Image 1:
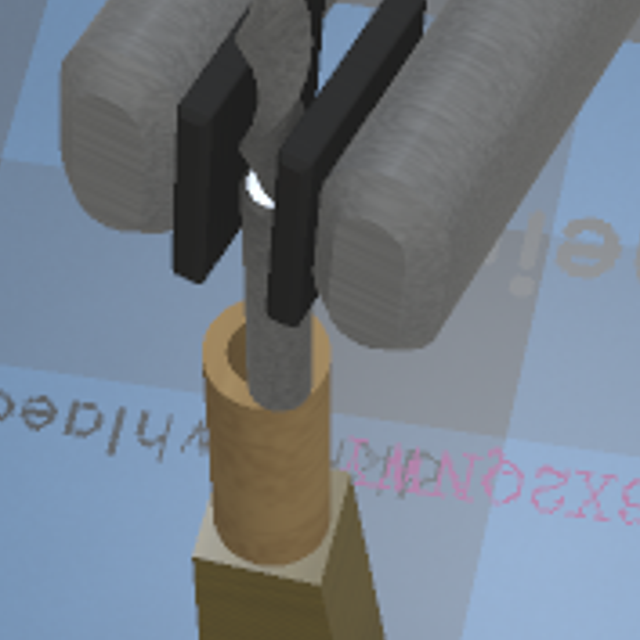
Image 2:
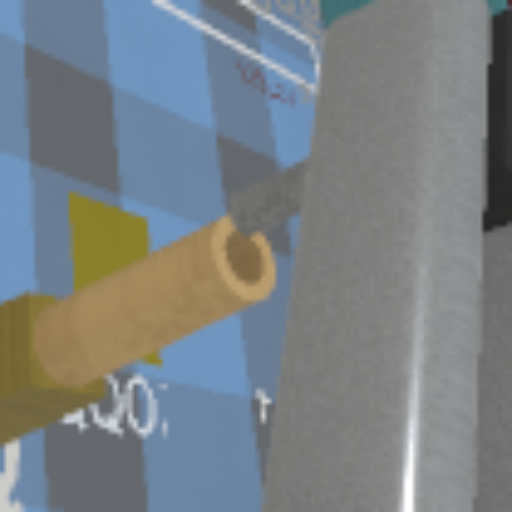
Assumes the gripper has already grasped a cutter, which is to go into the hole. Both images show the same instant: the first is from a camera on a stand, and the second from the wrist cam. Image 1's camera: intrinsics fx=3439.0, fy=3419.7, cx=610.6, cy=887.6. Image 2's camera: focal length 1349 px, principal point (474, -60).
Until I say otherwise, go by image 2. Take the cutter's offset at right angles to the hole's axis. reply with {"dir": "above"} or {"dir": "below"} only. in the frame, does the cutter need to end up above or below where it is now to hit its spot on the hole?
{"dir": "below"}
